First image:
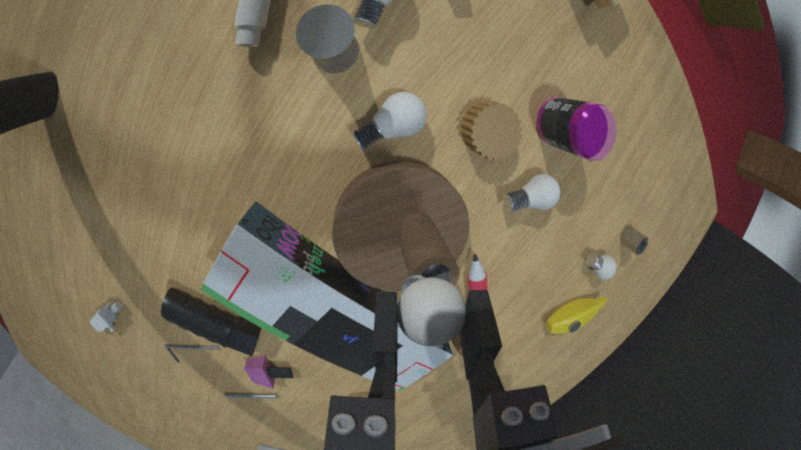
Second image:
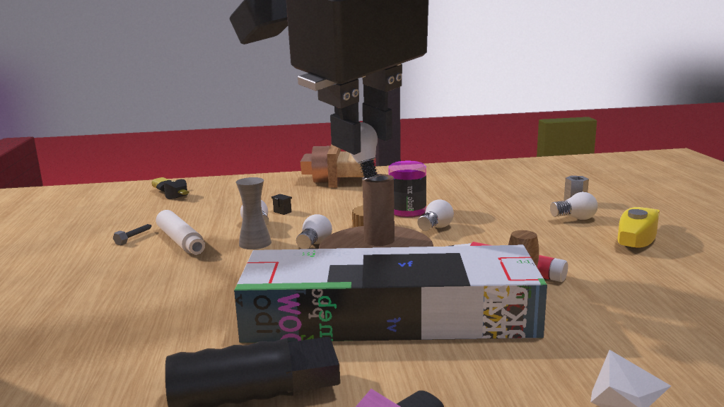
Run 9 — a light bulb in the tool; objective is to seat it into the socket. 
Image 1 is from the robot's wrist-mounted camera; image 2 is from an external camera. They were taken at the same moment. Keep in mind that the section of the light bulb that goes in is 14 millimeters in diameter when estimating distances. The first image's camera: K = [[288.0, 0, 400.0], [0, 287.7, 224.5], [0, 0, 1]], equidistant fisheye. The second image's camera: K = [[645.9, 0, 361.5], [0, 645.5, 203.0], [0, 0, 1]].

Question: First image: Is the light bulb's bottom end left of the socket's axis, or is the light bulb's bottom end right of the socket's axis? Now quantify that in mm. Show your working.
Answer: Leading end at (416, 288), socket at (435, 277)
Gap along the axis ≈ 2.5 mm
Pushed straight in, it lands at (415, 285)
Its miss has a component of 22.0 px left
Scale that way ≈ 2.13 px/mm
Offset = 22.0 / 2.13 = 10.3 mm
Answer: Left, 10.3 mm

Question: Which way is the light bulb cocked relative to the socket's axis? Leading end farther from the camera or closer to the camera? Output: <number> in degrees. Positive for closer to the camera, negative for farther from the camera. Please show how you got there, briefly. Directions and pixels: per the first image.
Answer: If it were straight, the light bulb would be seen about 41° from end-on
It's seen about 20° from end-on
Its tail end leans 41 - 20 = 21° closer to the camera, so its leading end points farther from the camera
Answer: -21

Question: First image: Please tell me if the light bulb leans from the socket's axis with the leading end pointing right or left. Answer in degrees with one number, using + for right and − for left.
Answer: -7
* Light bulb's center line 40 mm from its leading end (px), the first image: (438, 323)
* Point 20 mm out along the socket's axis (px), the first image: (447, 306)
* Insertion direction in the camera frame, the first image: [-0.14, -0.44, 0.89]
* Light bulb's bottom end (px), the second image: (371, 178)
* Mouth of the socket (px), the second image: (378, 178)
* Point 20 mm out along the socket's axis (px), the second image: (377, 152)
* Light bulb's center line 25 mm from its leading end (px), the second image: (362, 145)
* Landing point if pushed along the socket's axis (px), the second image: (371, 181)
